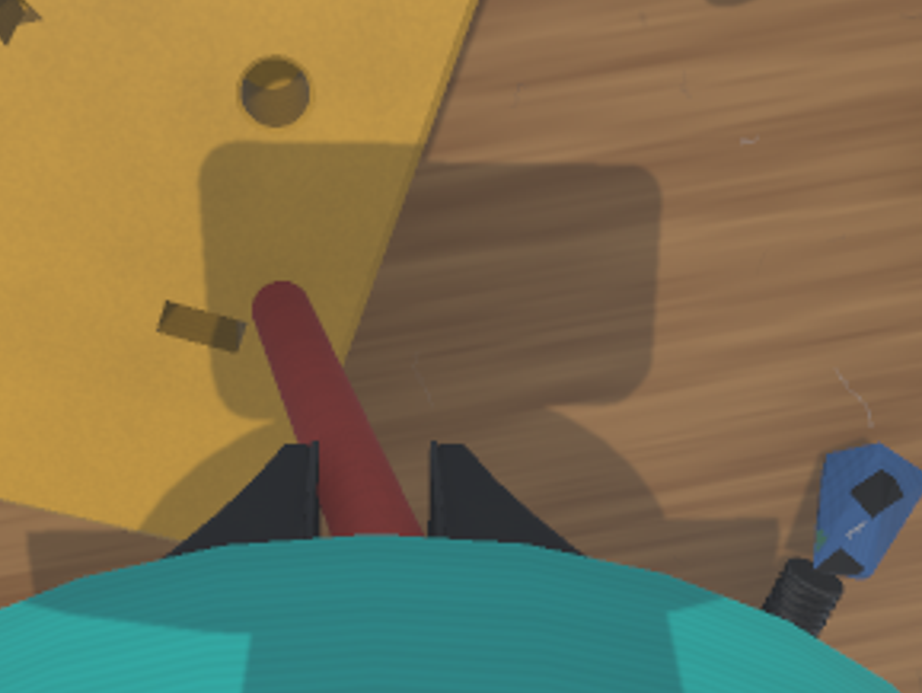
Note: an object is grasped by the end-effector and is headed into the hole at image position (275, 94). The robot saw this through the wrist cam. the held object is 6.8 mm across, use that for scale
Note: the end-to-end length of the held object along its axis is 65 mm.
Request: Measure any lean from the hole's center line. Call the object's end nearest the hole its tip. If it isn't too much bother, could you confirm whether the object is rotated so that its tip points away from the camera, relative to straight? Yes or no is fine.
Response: Yes
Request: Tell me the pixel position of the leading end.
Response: [280, 308]
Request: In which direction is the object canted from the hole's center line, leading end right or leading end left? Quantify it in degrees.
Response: left, 6.1°
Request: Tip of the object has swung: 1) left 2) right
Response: 1
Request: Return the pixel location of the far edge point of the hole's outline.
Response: [279, 128]
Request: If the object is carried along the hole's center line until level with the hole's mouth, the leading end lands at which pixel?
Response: [279, 294]
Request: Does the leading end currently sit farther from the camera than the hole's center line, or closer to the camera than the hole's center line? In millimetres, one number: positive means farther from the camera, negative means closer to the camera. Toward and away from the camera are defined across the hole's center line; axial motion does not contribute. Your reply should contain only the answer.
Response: 23.6
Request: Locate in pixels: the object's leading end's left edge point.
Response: [251, 312]
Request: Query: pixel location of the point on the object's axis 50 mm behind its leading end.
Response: [364, 505]
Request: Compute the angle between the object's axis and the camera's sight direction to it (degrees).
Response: 20.7°
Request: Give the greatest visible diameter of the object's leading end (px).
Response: 59 px
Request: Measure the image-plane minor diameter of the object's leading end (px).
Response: 55 px
